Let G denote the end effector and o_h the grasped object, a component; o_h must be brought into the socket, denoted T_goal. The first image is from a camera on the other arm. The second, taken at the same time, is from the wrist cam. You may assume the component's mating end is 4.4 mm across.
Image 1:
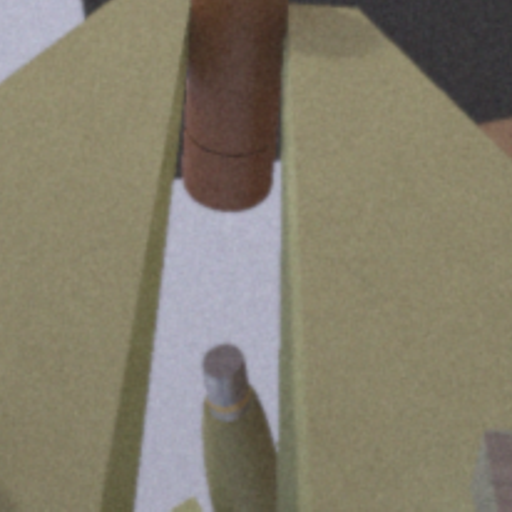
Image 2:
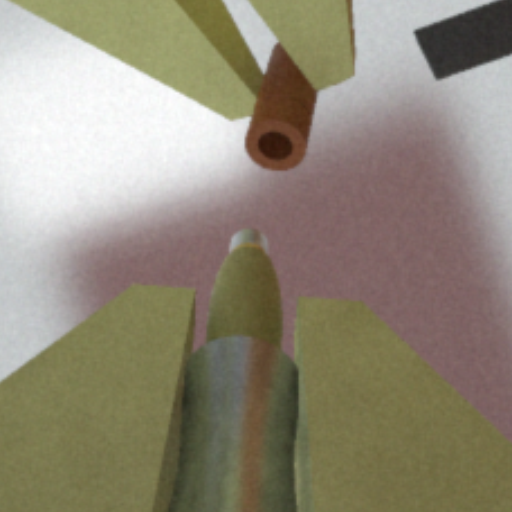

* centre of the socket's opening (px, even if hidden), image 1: [227, 178]
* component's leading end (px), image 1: [222, 360]
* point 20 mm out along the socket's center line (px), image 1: [216, 343]
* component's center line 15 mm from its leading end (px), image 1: [244, 484]
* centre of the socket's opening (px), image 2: [275, 146]
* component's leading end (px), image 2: [249, 244]
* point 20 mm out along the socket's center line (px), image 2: [249, 245]
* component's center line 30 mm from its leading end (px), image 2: [238, 436]
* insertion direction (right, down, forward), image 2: [0.22, -0.54, 0.82]
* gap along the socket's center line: 21.1 mm
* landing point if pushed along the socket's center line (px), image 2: [276, 139]
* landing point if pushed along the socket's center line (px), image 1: [234, 186]
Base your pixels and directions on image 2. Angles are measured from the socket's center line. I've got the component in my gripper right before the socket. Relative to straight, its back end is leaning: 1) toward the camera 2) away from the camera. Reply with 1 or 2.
1
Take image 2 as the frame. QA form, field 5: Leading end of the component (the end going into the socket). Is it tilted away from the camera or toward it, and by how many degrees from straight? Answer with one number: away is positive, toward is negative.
11.8°
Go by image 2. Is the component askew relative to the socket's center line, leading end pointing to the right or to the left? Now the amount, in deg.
left, 5.9°
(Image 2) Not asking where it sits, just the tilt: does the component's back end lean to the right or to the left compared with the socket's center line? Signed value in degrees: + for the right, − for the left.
5.9
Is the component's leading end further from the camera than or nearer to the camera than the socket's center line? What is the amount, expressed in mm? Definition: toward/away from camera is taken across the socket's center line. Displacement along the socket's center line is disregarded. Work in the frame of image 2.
nearer, 1.2 mm
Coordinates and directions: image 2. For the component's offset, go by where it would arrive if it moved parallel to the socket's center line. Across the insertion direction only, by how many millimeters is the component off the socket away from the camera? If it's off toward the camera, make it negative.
-1.2 mm
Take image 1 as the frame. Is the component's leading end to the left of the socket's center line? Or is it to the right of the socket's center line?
right
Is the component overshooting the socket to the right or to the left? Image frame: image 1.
right
